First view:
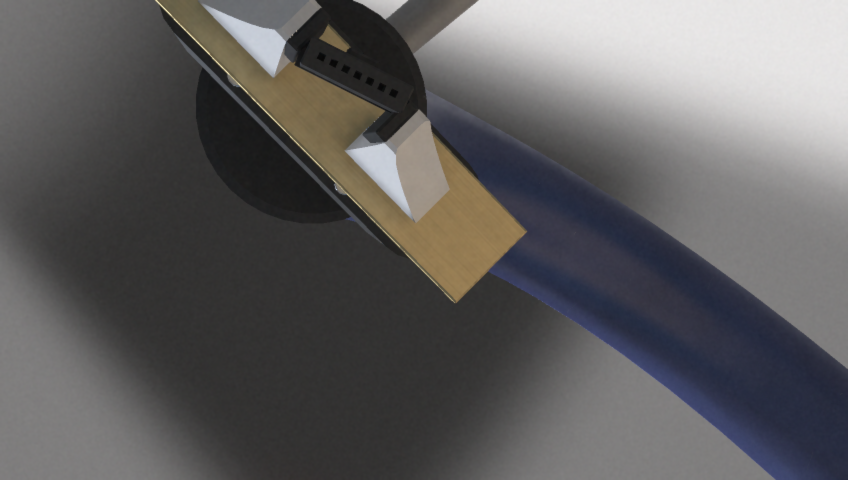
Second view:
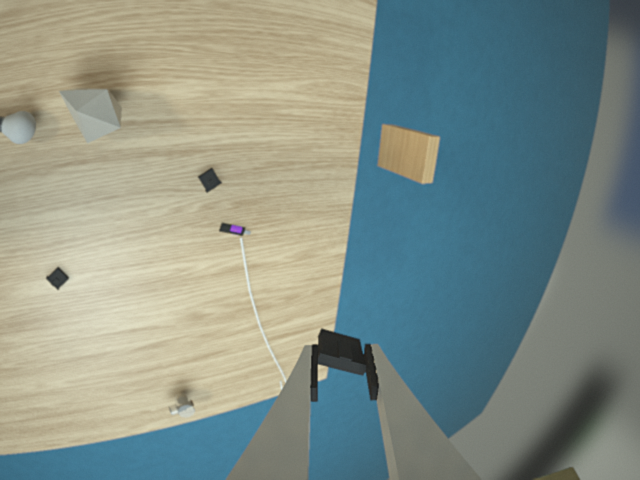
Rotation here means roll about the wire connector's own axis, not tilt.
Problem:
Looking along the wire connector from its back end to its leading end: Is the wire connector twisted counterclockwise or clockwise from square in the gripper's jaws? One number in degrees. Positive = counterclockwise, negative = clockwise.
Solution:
-20
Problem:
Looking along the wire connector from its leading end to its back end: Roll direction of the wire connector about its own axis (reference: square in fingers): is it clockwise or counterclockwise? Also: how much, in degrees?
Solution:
20 deg counterclockwise
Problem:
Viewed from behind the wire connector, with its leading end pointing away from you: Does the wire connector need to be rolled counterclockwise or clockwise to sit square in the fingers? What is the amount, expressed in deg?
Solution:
20 deg counterclockwise
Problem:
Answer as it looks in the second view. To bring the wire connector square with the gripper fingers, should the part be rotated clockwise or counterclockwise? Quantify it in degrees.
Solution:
20 deg counterclockwise
